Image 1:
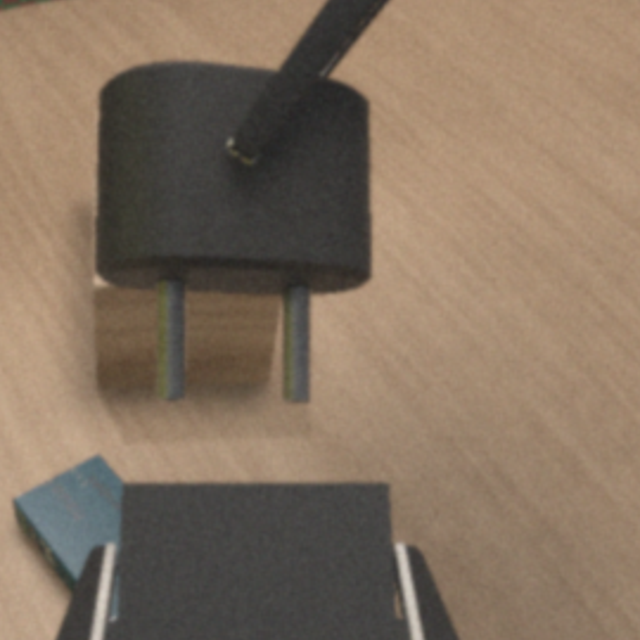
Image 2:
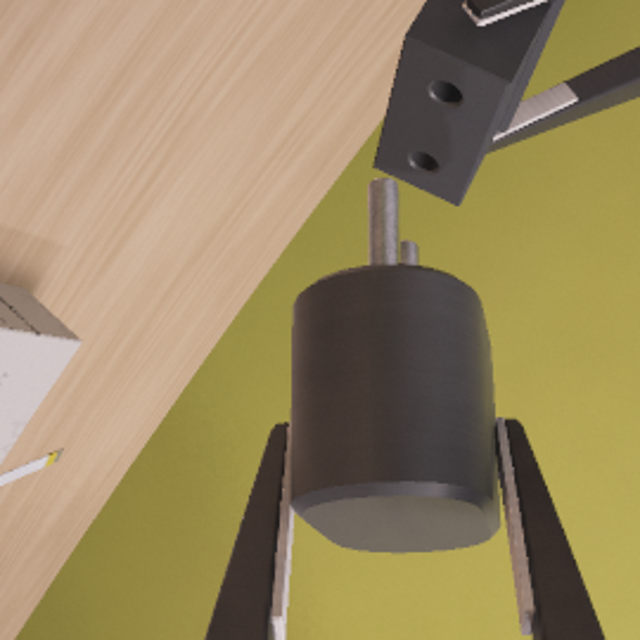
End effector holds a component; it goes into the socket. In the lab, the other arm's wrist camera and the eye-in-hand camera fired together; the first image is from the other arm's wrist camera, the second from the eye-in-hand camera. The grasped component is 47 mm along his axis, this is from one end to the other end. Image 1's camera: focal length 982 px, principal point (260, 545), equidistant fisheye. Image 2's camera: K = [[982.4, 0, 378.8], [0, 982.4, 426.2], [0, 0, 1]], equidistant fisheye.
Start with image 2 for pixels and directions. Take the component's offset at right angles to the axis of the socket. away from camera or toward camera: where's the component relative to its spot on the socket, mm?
away from camera, 3 mm
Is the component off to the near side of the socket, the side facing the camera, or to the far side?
far
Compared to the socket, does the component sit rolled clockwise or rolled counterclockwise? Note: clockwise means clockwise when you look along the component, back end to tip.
counterclockwise
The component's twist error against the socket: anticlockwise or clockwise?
The twist error is anticlockwise.
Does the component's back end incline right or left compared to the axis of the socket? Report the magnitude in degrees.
right, 25 degrees
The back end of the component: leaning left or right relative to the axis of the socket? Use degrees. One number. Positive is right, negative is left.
25
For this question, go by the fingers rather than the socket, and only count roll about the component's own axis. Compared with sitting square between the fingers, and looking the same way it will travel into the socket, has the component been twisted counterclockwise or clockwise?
counterclockwise
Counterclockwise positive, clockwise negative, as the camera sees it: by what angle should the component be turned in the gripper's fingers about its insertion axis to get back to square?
-10°
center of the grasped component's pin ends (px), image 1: (235, 402)
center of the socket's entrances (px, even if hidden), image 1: (255, 503)
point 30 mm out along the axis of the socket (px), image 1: (253, 319)
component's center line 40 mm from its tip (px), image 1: (235, 136)
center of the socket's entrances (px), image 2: (433, 130)
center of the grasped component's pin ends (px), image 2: (394, 215)
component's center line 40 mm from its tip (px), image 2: (401, 477)
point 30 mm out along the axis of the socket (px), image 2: (350, 283)
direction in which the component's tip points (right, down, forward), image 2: [-0.02, -0.95, 0.30]
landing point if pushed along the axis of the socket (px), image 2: (434, 141)
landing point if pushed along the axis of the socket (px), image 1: (234, 501)
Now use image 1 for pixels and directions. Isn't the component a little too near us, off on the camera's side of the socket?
Yes
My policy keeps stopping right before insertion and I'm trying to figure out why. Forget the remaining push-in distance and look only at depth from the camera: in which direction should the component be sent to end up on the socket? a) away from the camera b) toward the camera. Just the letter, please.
a
